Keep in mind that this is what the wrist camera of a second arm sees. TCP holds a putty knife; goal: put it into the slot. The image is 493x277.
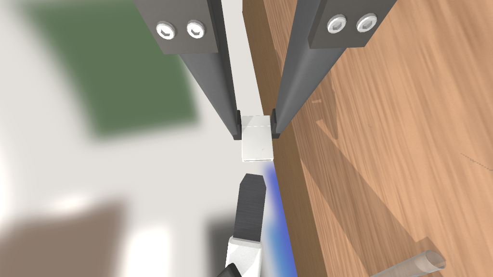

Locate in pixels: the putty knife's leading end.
x=254, y=174

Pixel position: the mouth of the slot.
x=257, y=160

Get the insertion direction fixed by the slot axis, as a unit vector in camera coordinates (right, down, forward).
[-0.03, -0.91, 0.41]

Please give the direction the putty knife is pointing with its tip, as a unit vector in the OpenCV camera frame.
[0.13, -0.99, 0.09]

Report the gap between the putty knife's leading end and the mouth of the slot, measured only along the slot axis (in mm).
12

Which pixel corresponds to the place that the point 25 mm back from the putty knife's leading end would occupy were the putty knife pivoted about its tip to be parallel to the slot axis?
x=256, y=212

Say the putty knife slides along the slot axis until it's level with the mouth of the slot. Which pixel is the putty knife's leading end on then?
x=253, y=158

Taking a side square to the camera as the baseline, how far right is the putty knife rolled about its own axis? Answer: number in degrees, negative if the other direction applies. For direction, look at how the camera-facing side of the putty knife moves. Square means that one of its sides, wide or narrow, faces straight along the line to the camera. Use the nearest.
-1

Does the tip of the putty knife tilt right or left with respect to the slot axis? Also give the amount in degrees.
10° right

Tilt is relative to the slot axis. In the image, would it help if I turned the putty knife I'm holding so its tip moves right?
No

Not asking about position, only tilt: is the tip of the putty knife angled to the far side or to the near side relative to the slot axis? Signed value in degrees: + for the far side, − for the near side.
-18

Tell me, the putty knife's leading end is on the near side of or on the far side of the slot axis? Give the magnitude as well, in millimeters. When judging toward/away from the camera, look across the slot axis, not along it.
Unclear from this view: somewhere between 14 mm to the near side and 2 mm to the near side. I'd look again from closer, or from another side.

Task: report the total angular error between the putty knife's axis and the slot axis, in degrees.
21
